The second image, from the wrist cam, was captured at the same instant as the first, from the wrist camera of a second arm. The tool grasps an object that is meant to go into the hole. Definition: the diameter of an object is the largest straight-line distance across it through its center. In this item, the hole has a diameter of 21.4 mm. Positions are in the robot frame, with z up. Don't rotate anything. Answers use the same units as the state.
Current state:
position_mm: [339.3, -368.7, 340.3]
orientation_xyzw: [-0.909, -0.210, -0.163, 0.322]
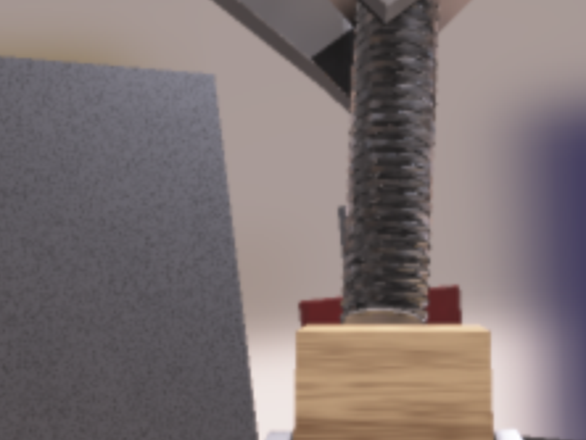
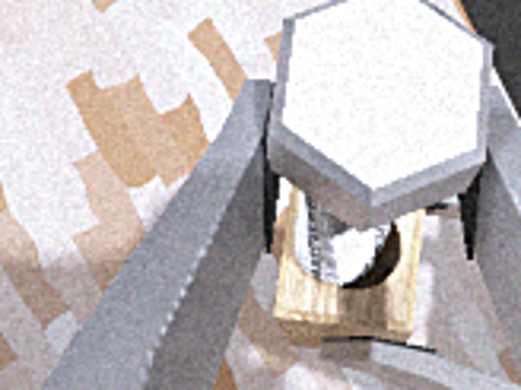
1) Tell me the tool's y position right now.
-368.7 mm
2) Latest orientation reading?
[-0.909, -0.210, -0.163, 0.322]
